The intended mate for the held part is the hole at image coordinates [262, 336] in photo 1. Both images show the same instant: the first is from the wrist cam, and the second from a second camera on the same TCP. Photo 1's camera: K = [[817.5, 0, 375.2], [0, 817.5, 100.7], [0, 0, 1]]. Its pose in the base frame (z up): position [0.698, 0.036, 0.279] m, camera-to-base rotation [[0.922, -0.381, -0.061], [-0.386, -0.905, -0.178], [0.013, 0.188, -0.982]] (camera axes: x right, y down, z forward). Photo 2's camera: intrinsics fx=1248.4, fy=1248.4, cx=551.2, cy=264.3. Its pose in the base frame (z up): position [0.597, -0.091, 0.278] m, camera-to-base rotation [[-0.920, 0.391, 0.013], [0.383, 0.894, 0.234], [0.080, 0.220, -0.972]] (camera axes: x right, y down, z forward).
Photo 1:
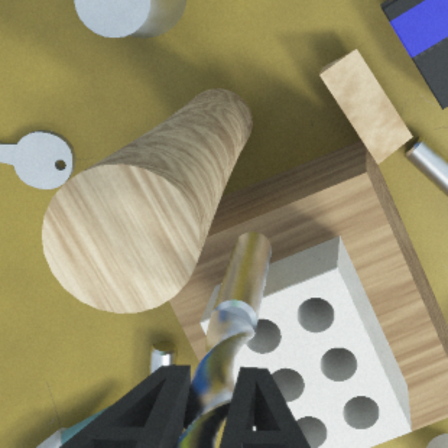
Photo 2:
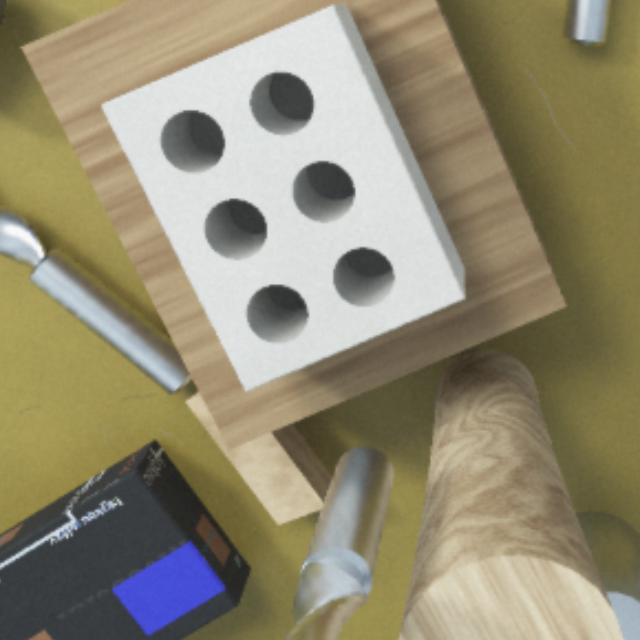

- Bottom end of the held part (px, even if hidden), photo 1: x=253, y=248
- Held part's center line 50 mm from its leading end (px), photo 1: x=227, y=346
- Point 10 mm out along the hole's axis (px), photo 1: x=257, y=354
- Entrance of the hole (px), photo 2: x=363, y=277
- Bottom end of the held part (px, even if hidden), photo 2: x=365, y=472
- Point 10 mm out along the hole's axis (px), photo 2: x=359, y=291
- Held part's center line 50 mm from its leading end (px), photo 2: x=326, y=616
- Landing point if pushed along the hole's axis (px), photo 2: x=369, y=445
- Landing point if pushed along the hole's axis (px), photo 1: x=259, y=231
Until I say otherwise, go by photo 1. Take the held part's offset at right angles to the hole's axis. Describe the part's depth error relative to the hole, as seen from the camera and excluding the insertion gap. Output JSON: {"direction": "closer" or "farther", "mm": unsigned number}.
{"direction": "closer", "mm": 28.9}
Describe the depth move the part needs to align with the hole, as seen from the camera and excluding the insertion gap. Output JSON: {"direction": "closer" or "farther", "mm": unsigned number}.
{"direction": "farther", "mm": 28.9}
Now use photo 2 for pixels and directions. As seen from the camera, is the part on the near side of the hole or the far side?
far
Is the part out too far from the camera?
Yes
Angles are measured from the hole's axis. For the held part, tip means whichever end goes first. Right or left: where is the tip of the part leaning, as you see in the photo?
right
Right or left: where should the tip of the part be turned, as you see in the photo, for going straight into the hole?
left
